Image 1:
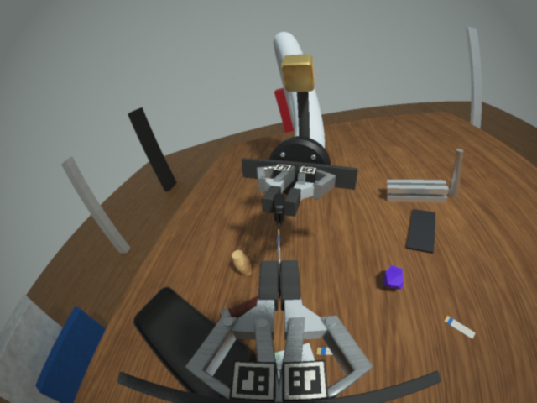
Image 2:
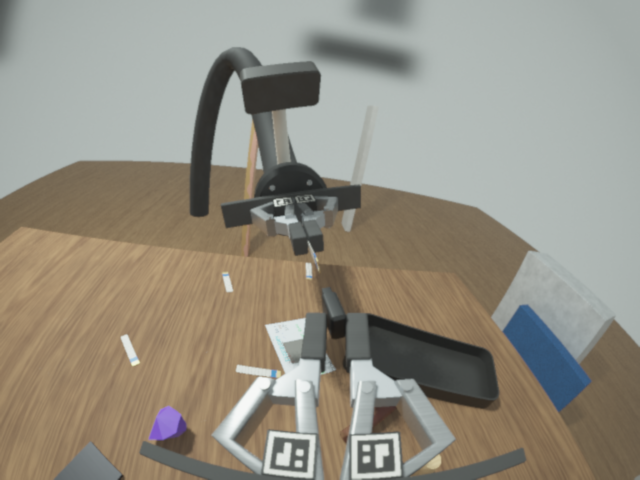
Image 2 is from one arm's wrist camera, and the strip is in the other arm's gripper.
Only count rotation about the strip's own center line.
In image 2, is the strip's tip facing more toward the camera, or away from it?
Toward
